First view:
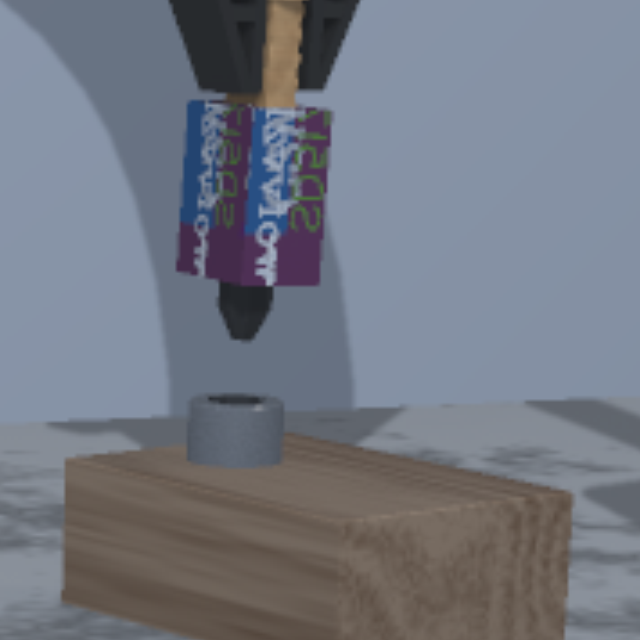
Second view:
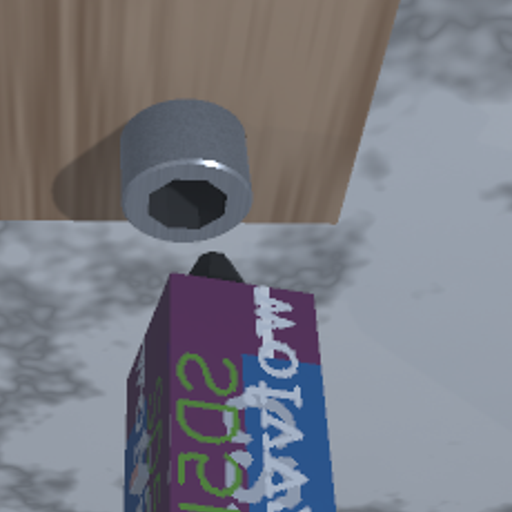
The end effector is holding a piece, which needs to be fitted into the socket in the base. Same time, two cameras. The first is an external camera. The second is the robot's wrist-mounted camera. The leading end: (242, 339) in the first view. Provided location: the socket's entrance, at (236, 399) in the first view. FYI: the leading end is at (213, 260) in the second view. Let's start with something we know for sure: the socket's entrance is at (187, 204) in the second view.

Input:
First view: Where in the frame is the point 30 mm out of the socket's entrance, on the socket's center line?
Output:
(243, 215)
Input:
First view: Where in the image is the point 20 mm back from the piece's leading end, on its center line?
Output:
(251, 215)
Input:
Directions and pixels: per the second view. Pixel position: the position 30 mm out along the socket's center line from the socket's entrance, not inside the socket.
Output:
(203, 438)
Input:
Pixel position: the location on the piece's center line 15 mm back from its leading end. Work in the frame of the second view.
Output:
(216, 381)
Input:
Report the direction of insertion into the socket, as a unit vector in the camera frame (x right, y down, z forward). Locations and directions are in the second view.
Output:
[0.00, -0.72, 0.69]
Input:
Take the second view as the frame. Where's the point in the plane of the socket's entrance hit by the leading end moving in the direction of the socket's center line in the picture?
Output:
(206, 187)
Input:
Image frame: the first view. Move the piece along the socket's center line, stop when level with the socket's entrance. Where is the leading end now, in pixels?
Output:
(239, 403)
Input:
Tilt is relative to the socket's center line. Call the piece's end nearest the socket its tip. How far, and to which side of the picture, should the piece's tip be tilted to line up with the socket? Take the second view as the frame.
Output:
3° to the left
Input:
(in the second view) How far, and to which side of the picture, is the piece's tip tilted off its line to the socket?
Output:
3° to the right
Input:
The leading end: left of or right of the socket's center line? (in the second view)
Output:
Right
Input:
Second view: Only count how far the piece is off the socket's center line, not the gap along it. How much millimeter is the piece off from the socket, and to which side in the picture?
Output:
2.4 mm to the right
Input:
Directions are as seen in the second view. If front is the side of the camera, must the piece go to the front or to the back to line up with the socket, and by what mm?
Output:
To the back, 2.9 mm.
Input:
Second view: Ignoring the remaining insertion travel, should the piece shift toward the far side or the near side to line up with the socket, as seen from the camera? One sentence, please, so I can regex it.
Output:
It should shift toward the far side.
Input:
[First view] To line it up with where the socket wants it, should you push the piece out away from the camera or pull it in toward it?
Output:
Push out
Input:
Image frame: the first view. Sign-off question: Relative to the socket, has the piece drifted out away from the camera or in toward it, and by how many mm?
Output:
In toward the camera, 3.8 mm
